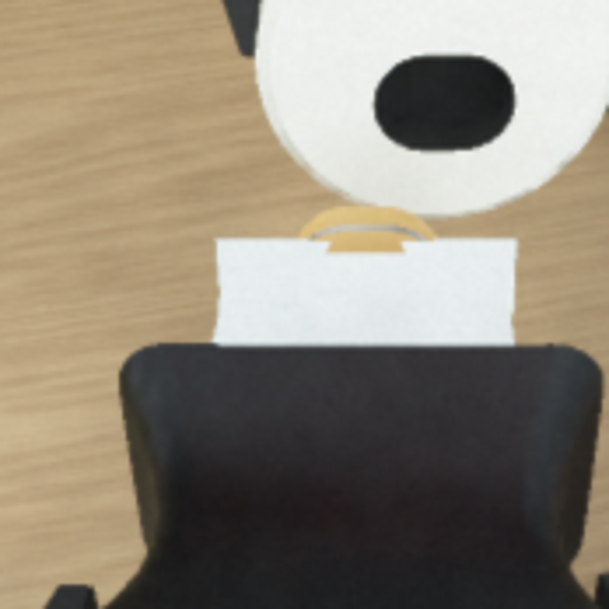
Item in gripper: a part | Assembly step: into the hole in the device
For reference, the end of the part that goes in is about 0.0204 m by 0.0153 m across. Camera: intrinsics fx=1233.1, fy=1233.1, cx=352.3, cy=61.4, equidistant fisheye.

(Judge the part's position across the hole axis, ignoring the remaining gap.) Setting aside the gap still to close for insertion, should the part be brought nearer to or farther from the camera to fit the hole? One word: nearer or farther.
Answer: nearer
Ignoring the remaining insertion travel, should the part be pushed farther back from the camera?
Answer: No.
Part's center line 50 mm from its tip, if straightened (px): (382, 494)
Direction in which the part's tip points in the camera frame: [0.02, -0.41, 0.91]
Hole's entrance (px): (445, 103)
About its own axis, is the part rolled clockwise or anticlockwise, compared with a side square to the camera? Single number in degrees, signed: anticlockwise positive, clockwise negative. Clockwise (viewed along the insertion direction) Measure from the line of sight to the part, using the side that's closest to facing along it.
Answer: 2
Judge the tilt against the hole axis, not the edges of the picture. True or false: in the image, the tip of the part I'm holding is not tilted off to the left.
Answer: True
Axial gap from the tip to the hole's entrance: 11.1 mm
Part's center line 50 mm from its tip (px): (360, 494)
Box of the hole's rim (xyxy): [373, 54, 515, 151]
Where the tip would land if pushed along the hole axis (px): (364, 207)
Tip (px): (367, 247)
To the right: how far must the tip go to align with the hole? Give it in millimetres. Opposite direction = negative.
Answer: 13.5
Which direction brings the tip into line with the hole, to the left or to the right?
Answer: Right
